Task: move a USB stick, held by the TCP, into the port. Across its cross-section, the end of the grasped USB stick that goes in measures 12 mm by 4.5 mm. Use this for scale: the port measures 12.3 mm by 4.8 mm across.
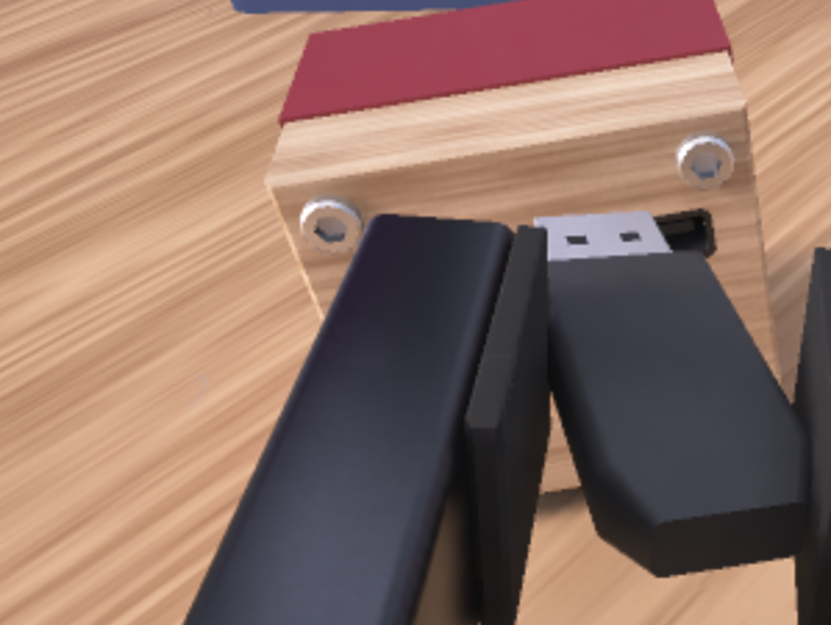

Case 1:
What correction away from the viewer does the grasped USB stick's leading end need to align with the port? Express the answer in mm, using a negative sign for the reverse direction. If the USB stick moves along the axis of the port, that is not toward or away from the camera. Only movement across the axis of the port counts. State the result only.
9

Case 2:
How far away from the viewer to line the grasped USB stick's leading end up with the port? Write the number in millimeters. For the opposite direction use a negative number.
9

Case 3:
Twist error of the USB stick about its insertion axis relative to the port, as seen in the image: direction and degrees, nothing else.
clockwise 12°

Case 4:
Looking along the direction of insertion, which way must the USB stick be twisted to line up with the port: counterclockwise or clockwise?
counterclockwise

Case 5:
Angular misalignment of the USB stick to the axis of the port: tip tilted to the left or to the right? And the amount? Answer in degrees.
9° left

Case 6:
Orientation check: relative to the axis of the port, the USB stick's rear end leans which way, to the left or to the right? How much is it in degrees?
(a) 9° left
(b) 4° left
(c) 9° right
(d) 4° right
c

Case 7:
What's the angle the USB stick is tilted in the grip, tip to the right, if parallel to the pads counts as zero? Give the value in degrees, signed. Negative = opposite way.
-16
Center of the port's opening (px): [654, 242]
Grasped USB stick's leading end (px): [592, 233]
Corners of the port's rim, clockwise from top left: [597, 233], [703, 214], [709, 251], [605, 269]
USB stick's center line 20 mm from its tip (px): [636, 332]

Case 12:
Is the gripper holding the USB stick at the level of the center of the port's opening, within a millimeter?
No
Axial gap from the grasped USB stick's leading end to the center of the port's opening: 12 mm
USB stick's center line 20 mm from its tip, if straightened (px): [603, 340]
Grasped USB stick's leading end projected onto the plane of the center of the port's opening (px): [586, 178]
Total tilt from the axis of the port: 9°
